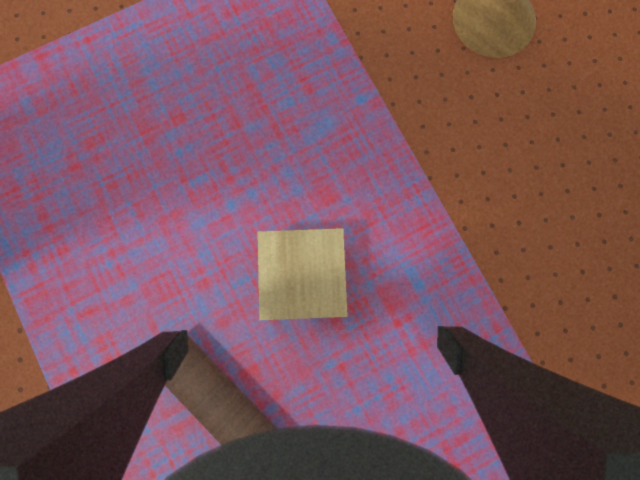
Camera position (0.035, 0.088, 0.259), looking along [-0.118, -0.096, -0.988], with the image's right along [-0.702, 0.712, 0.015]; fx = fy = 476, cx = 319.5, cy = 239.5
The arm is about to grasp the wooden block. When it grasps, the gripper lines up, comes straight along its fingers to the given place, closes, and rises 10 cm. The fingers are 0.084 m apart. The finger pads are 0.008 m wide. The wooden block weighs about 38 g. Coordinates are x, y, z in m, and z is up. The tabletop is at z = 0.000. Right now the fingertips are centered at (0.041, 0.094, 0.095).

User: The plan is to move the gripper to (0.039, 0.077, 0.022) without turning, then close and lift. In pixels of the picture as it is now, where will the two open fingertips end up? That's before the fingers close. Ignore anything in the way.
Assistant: (206, 304) and (377, 301)

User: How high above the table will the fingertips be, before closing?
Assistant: 0.022 m

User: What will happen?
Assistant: It's held firmly, and lifts cleanly.

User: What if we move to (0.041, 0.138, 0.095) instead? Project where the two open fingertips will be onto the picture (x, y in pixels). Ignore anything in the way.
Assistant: (280, 437) and (535, 431)

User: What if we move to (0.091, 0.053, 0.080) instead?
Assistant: (20, 355) and (253, 351)

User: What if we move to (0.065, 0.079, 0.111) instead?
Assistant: (82, 365) and (362, 360)

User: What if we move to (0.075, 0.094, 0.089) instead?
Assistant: (119, 411) and (366, 406)
